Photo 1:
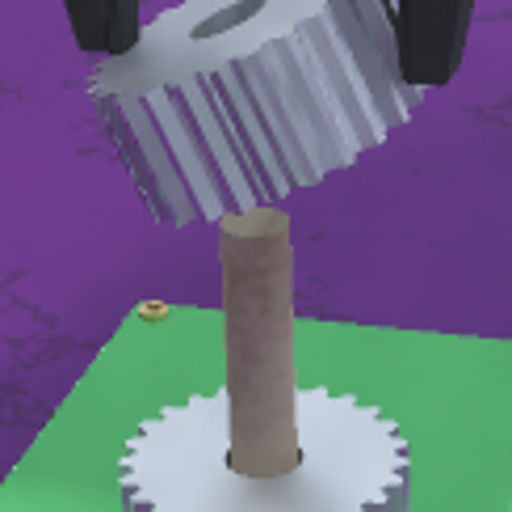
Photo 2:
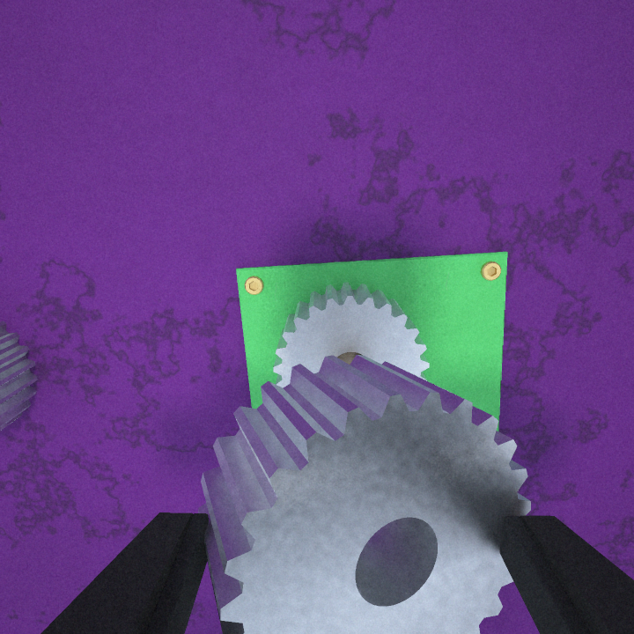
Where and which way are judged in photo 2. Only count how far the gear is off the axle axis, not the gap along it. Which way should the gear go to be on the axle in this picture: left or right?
right
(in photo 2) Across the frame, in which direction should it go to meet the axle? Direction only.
right
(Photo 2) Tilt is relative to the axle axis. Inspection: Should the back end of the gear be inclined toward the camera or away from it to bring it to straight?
The back end should be inclined 3° away from the camera.
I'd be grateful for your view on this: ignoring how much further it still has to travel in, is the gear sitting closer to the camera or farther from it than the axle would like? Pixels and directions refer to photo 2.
closer
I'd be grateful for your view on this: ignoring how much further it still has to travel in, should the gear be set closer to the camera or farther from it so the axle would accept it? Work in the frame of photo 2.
farther
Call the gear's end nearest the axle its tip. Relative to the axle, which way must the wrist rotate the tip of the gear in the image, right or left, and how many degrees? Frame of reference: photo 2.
Right, 23 degrees
